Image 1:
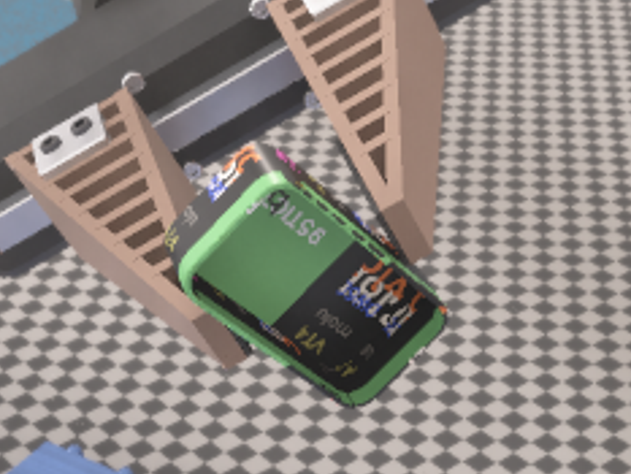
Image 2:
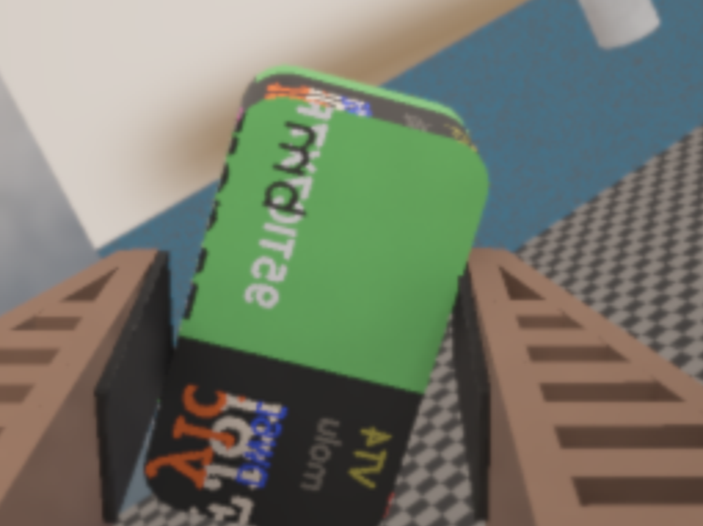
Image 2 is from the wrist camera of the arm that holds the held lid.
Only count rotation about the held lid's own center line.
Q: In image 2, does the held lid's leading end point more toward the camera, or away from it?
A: Away
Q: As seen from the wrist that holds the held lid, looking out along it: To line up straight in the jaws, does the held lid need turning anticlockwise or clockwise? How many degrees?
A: 16 degrees anticlockwise
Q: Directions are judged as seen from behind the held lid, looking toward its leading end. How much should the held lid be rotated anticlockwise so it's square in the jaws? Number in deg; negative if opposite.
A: 16
